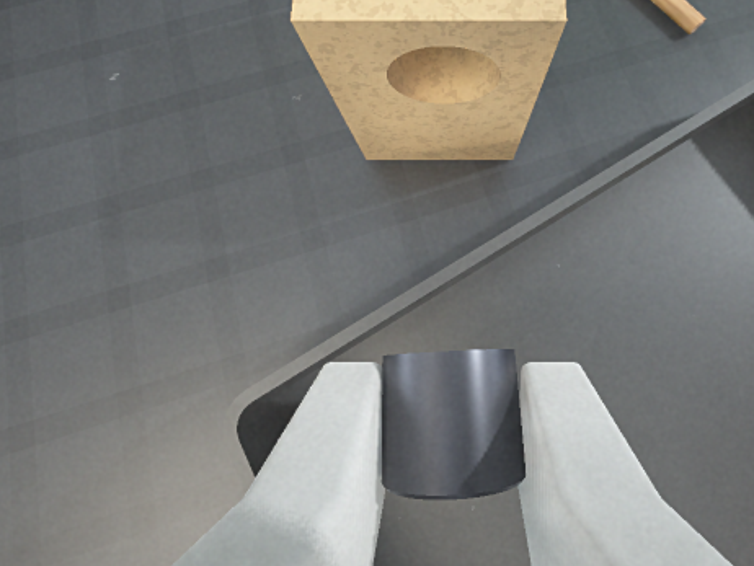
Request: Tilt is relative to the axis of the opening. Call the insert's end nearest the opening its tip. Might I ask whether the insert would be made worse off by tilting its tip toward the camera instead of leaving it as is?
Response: No
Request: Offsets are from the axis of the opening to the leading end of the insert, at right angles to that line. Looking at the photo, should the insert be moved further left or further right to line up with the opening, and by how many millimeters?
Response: Further left, 1.0 mm
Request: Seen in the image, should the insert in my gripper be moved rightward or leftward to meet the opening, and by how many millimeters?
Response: Leftward, 1.0 mm
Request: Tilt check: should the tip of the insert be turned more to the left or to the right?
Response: right
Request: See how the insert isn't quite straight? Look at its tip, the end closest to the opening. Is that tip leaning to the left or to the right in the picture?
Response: Left
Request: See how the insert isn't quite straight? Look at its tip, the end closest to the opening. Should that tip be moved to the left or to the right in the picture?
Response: Right
